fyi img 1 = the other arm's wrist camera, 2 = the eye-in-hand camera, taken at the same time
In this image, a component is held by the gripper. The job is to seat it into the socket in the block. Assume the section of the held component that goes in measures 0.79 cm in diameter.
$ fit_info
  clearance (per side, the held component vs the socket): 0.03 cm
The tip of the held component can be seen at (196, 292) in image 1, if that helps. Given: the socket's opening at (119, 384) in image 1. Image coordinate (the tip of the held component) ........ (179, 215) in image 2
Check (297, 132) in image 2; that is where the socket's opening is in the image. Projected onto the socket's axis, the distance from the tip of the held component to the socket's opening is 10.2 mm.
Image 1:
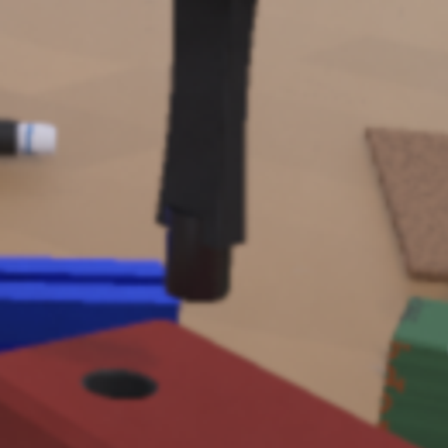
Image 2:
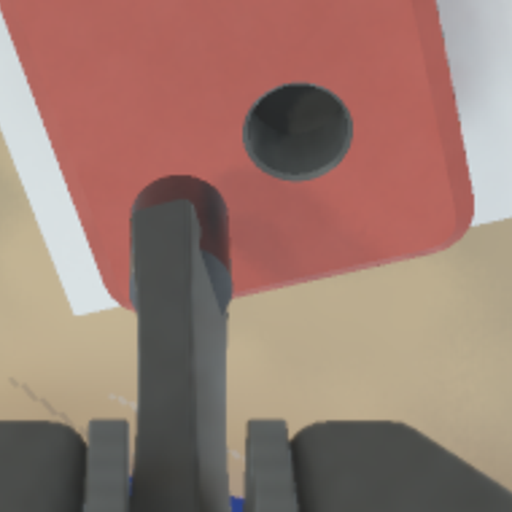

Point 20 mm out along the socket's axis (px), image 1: (134, 221)
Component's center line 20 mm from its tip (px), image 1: (206, 127)
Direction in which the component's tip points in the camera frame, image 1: [-0.02, 0.93, 0.37]
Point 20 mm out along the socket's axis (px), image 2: (303, 266)
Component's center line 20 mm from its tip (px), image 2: (182, 366)
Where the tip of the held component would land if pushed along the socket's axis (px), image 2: (182, 150)
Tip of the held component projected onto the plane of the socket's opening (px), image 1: (187, 371)
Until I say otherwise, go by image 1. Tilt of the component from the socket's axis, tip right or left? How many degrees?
2 deg right
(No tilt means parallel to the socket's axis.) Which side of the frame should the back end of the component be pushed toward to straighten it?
Right
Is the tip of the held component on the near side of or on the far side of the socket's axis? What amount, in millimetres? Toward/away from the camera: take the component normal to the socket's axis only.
6 mm to the far side
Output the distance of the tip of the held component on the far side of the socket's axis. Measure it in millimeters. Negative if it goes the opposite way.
+6
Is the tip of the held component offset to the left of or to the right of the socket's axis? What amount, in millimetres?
8 mm right
